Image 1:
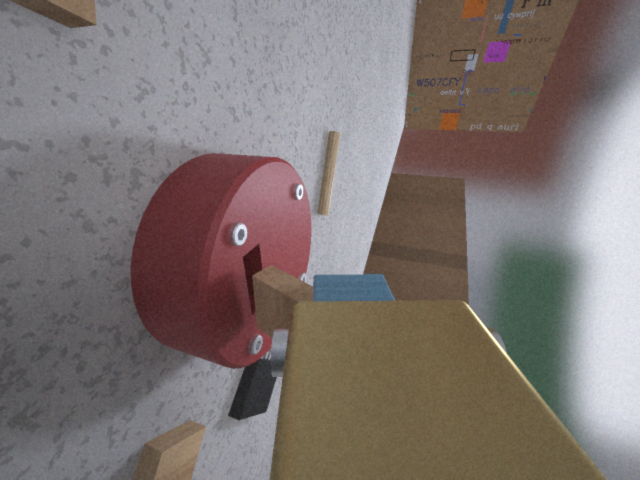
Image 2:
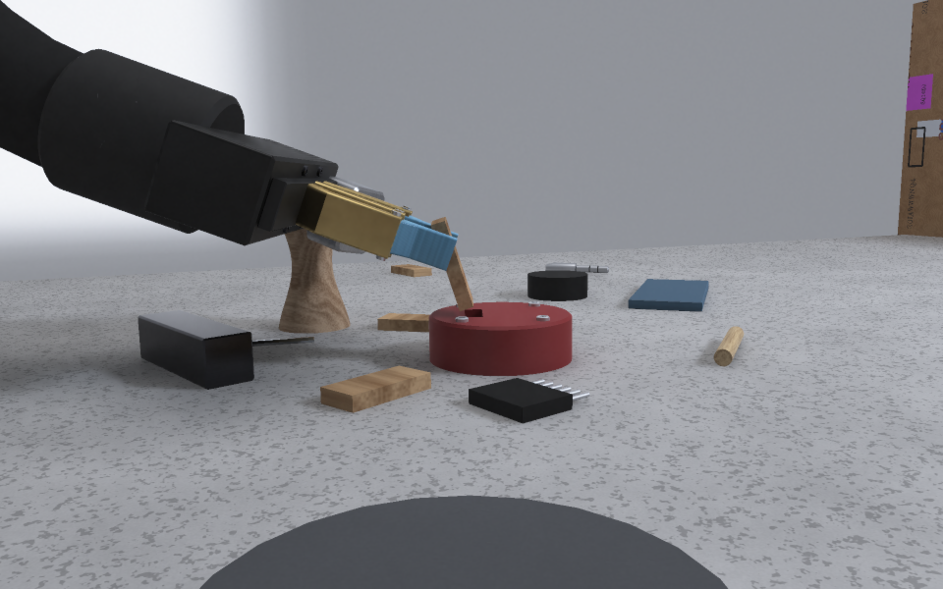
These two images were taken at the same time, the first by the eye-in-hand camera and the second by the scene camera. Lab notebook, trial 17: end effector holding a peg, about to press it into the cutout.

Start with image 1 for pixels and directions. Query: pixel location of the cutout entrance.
[255, 280]

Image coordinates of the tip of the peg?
[264, 297]

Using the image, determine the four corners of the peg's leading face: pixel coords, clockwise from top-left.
[252, 275], [271, 264], [273, 315], [257, 328]

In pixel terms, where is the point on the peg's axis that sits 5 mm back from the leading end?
[276, 304]

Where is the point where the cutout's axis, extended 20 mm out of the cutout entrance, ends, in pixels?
[317, 293]

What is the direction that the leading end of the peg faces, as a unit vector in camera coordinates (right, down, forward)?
[-0.80, -0.32, 0.52]

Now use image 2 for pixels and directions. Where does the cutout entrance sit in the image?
[473, 313]

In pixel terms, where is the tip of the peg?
[466, 304]

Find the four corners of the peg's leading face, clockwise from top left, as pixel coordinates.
[459, 302], [472, 298], [473, 307], [459, 311]

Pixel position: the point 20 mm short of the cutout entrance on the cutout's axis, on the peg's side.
[473, 272]

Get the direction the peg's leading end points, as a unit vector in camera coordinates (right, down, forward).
[0.31, 0.93, 0.19]

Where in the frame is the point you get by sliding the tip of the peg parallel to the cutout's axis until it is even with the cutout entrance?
[466, 314]

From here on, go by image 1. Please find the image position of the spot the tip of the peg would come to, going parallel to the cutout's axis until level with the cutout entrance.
[250, 293]

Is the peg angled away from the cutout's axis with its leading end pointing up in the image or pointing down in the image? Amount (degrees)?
13.7 degrees up

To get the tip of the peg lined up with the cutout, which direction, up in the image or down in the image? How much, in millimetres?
4.3 mm up

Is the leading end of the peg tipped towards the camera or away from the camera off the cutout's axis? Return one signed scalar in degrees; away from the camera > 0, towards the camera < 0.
+11.2

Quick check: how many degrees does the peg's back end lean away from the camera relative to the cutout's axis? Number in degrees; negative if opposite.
-11.2
